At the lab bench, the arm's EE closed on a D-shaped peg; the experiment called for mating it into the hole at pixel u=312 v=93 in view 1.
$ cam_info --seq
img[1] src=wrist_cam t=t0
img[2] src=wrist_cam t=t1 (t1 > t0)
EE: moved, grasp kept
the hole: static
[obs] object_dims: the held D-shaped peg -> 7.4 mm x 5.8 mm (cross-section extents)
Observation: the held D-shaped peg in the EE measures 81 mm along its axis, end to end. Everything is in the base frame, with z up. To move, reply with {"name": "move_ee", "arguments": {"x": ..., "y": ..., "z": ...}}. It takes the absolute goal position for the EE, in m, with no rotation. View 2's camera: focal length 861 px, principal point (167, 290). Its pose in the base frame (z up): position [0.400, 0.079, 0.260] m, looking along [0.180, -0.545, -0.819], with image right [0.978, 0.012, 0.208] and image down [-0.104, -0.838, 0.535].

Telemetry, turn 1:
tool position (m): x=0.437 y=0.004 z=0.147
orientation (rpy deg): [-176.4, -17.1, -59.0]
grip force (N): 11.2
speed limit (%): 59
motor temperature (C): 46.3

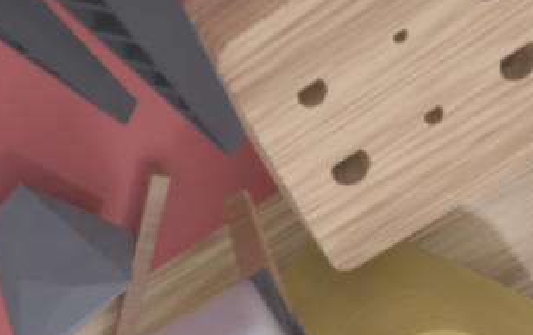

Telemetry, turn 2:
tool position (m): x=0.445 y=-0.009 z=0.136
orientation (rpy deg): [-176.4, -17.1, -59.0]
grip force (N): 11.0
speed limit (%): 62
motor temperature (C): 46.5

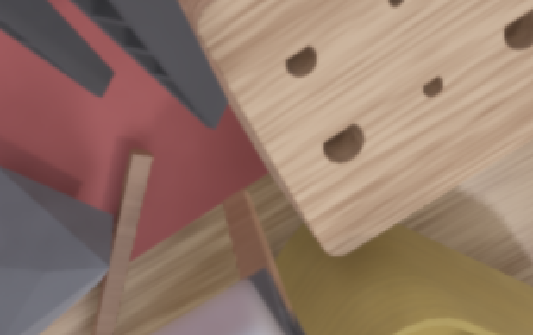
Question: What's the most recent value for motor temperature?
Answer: 46.5 C
